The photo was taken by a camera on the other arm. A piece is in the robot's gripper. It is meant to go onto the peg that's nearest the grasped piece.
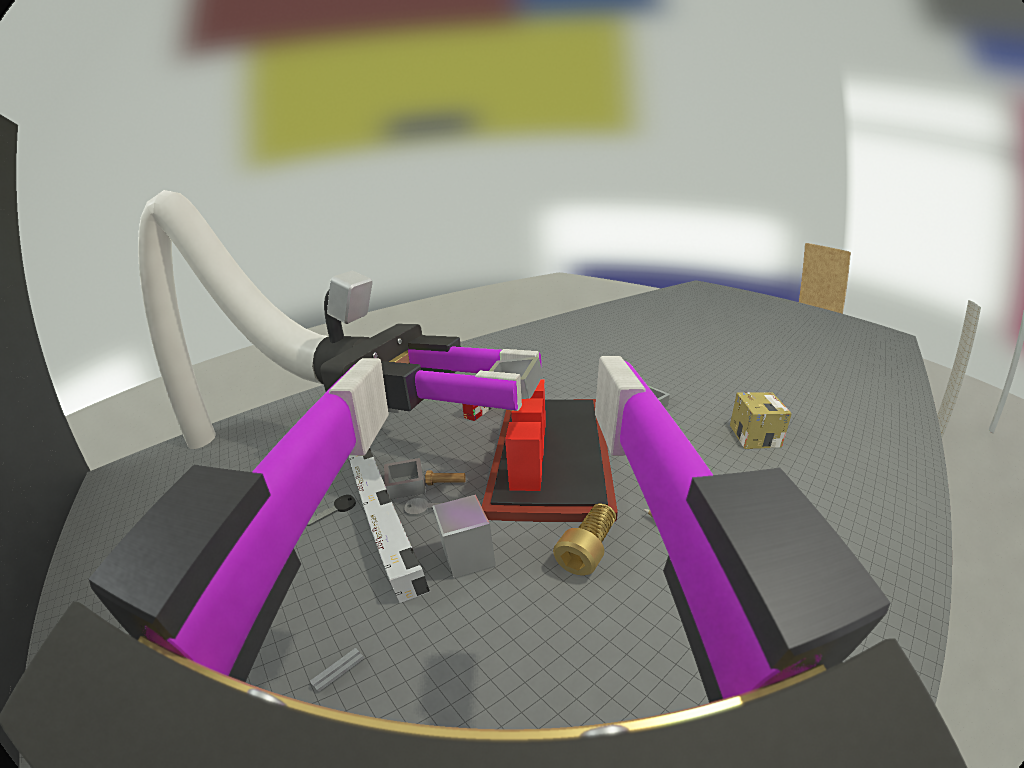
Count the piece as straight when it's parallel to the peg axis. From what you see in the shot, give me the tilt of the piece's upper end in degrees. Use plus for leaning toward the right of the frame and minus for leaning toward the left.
-12°
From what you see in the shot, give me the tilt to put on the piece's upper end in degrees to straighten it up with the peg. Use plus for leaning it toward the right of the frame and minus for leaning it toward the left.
12°
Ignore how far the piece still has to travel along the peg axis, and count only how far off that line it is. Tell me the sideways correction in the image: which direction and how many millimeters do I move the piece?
Right, 4.2 mm
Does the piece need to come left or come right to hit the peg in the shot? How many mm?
Right, 4.2 mm
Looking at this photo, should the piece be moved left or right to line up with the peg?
It should be moved right.
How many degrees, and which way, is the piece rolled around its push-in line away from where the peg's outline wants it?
14° clockwise.
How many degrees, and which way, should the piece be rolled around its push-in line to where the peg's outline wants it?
14° counterclockwise.
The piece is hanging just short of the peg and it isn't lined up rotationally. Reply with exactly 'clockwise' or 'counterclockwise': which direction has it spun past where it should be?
clockwise
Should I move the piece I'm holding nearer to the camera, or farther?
I should move it nearer.
